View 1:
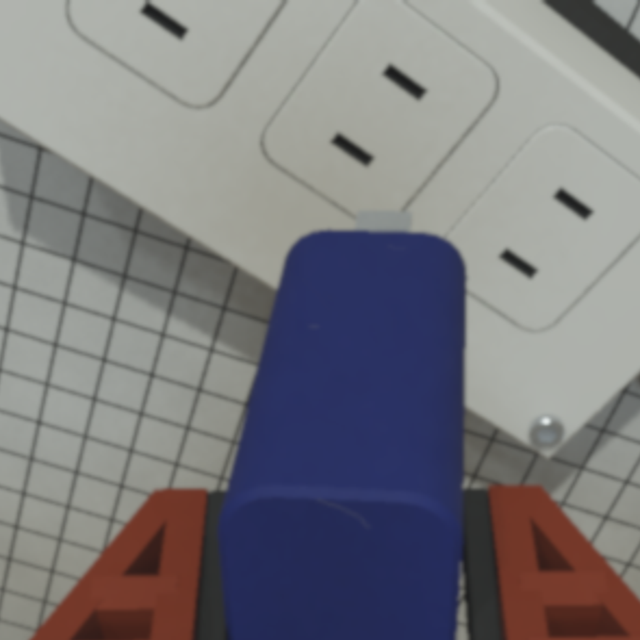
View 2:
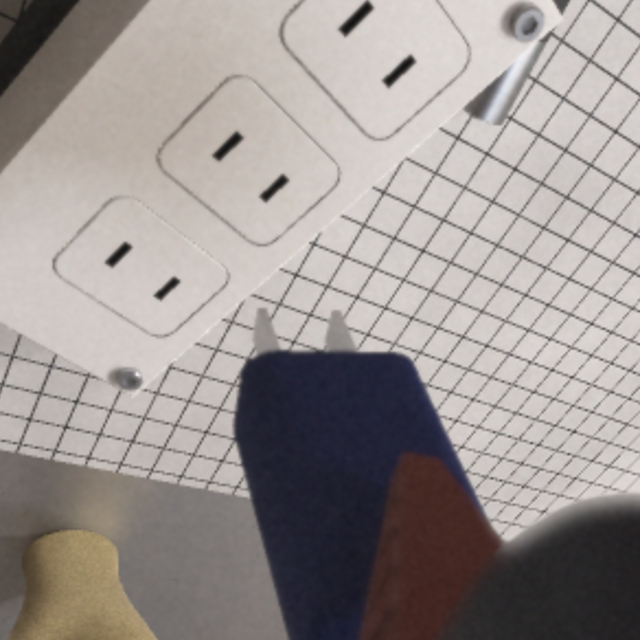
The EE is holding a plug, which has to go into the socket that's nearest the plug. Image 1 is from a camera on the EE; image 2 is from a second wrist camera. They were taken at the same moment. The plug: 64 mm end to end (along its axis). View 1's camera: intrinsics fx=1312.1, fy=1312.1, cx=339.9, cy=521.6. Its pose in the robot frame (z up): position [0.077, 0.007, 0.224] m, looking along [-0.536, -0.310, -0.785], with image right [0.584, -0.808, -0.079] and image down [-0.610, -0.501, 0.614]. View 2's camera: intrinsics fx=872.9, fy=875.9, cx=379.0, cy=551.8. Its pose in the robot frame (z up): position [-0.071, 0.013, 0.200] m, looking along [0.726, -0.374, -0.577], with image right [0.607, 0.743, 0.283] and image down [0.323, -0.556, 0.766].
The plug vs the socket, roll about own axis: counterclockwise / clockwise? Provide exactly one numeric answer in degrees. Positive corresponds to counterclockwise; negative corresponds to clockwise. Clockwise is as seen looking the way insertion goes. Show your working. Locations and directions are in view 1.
Across its leading end, its midline runs from (358, 263) to (410, 265)
Matched to the socket, that would run from (363, 249) to (405, 279)
So it's rolled about 36° counterclockwise
So: 36

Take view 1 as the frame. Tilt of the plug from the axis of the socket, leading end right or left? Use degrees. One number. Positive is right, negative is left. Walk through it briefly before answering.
Leading end at (384, 264)
50 mm back along its center line: (352, 522)
If it were straight, that would be at (392, 543)
The difference has a component of 38.7 px left
At about 11.1 px/mm, that's 38.7 / 11.1 = 3.5 mm
Its tail end leans asin(3.5 / 50) = 4° that way, so its leading end points right
So: 4

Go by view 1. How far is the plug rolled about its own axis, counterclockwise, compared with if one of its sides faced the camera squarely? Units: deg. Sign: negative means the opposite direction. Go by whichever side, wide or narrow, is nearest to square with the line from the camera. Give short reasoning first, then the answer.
Across its leading end, its midline runs from (358, 263) to (410, 265)
Square to the camera, that would run from (358, 261) to (410, 267)
So it's rolled about 6° counterclockwise
So: 6

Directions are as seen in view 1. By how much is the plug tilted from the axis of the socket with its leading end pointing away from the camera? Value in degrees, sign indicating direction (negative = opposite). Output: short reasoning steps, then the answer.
Leading end at (384, 264)
50 mm back along its center line: (352, 522)
If it were straight, that would be at (392, 543)
The difference has a component of 20.3 px closer to the camera
At about 8.34 px/mm, that's 20.3 / 8.34 = 2.4 mm
Its tail end leans asin(2.4 / 50) = 3° that way, so its leading end points farther from the camera
So: 3

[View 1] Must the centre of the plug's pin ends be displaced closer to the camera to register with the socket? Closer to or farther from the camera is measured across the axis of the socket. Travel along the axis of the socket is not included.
no

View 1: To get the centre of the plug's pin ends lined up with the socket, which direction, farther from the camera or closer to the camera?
farther
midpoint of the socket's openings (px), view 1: (378, 116)
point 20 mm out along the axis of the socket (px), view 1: (379, 179)
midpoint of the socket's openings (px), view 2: (251, 168)
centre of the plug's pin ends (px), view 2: (296, 323)
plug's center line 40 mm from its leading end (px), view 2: (359, 497)
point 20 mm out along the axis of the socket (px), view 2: (266, 230)
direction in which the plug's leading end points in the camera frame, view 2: [-0.28, -0.76, 0.58]
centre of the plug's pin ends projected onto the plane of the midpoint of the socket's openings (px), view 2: (257, 170)
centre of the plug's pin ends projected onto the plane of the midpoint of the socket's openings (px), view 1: (380, 108)
